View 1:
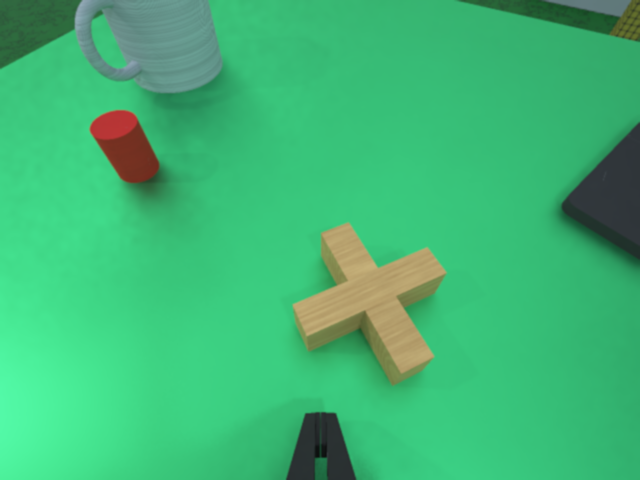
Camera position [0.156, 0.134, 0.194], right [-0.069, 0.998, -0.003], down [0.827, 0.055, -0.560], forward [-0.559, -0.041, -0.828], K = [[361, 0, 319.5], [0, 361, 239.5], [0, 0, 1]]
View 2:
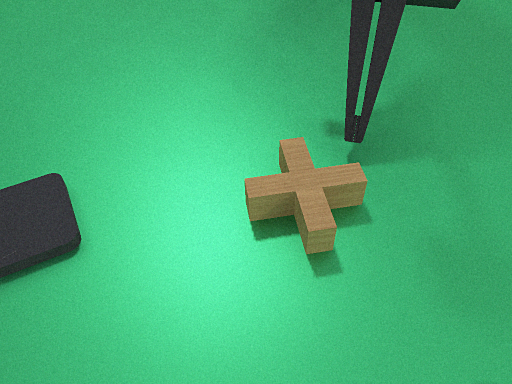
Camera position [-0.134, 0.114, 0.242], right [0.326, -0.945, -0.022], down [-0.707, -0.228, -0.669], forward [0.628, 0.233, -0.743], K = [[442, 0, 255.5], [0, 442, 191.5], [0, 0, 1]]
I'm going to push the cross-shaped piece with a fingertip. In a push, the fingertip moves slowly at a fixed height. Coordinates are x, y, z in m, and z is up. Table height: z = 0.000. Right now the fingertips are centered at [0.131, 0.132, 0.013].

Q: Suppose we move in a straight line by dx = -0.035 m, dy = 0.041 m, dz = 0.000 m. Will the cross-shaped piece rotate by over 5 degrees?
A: Yes

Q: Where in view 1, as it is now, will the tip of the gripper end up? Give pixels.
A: [407, 348]

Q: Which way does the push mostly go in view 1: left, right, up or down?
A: right

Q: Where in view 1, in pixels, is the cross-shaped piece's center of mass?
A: [369, 298]

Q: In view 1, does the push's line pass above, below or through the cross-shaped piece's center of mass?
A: Below it

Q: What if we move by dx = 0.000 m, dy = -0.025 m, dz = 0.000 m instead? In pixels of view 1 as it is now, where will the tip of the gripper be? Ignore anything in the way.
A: [266, 413]

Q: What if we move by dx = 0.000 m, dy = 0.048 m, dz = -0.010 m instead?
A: [421, 428]

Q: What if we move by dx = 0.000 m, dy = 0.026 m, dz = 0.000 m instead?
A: [378, 422]
